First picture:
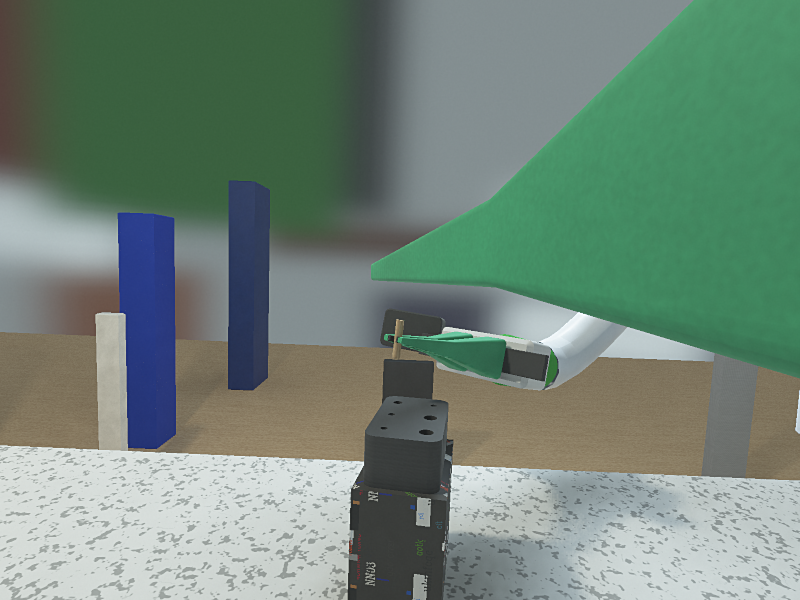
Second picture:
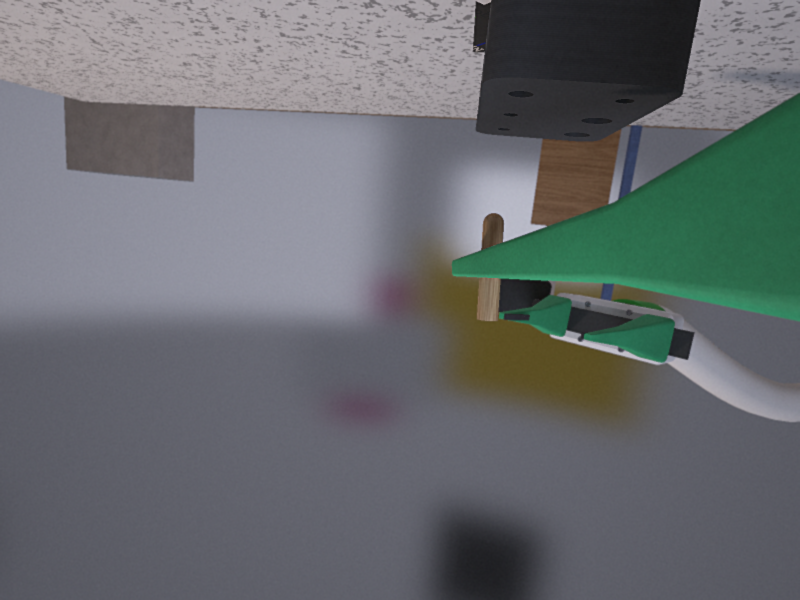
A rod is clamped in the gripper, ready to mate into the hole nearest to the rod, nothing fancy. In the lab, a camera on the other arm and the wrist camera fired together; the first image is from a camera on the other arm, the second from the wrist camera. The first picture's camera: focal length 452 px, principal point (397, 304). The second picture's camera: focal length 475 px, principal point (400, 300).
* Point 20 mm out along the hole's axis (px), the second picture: (510, 173)

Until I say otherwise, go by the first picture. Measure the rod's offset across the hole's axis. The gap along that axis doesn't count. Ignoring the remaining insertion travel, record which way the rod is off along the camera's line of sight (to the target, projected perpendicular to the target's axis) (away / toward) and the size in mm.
Away, 2.2 mm

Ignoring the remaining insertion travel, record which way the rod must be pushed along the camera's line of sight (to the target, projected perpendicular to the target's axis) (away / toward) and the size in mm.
Toward, 2.2 mm
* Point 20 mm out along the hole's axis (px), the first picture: (398, 375)
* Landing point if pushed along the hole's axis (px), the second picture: (509, 91)

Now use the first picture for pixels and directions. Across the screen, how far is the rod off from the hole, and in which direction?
2.7 mm to the left
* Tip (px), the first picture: (395, 359)

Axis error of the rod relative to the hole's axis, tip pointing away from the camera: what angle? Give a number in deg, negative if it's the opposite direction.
-5
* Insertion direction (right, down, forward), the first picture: [-0.04, 0.99, 0.10]
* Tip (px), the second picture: (494, 213)
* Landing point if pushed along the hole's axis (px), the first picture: (394, 401)
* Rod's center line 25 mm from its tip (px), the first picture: (399, 325)

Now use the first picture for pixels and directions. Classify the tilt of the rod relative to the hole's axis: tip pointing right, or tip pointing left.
Left

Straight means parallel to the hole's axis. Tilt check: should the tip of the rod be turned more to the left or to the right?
right
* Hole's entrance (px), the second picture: (520, 94)
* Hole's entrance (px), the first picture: (397, 402)

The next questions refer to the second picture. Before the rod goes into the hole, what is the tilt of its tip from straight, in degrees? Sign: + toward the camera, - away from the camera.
-5°

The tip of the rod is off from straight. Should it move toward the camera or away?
toward
